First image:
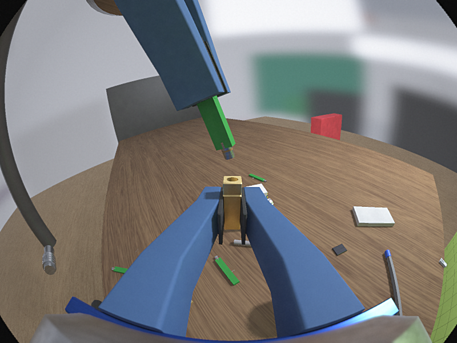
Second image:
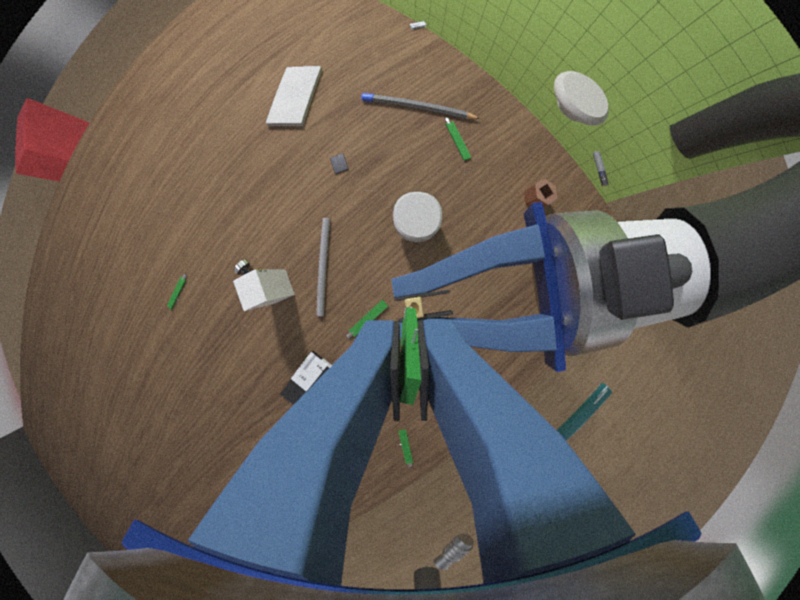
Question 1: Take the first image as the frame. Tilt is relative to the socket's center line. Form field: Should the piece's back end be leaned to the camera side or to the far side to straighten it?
The back end should be leaned 2° to the camera side.
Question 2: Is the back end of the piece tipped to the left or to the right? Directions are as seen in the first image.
left
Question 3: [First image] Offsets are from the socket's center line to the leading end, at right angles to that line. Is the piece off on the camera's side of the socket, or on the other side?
the other side
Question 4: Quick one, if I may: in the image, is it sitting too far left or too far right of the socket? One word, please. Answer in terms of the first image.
left
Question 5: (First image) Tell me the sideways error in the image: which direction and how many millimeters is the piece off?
Left, 1.0 mm
